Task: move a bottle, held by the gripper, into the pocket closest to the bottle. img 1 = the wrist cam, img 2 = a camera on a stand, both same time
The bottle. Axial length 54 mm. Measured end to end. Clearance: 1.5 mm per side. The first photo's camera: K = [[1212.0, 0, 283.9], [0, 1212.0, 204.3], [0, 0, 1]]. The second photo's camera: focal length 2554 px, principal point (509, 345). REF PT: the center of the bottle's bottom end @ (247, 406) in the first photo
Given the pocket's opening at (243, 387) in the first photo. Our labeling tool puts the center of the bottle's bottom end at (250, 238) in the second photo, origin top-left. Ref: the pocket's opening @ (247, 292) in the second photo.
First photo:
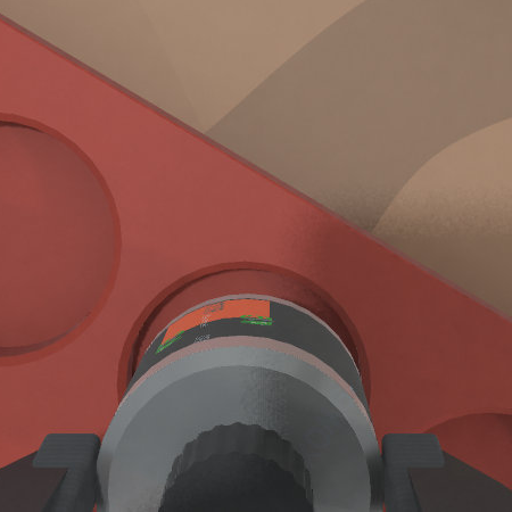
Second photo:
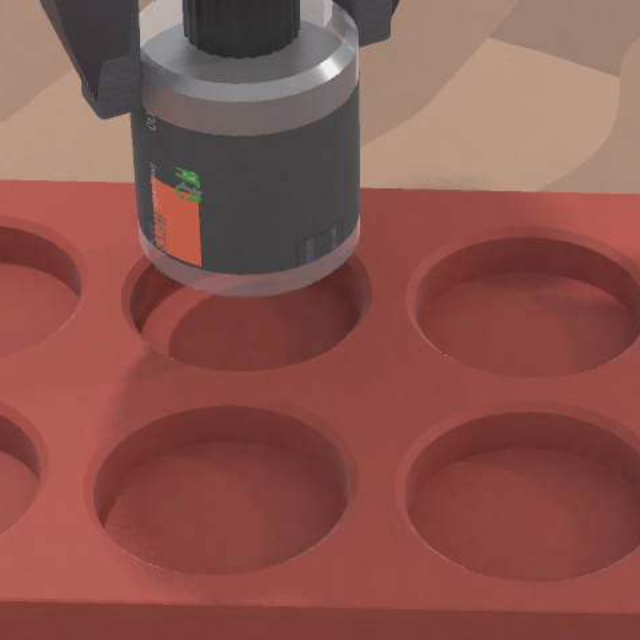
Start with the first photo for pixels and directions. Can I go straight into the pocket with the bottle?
Yes. It's lined up and straight, so guide it straight in.
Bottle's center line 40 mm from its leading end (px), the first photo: (239, 489)
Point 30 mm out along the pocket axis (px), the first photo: (237, 439)
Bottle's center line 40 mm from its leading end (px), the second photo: (242, 36)
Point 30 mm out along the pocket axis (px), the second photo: (240, 148)
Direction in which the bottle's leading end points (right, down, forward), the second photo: [-0.03, 0.79, 0.62]
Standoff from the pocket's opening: 11.3 mm
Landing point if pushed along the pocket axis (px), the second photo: (252, 291)
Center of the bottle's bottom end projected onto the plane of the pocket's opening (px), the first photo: (249, 388)
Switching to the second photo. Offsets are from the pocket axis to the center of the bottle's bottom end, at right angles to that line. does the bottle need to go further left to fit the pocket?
yes
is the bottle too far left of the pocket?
no
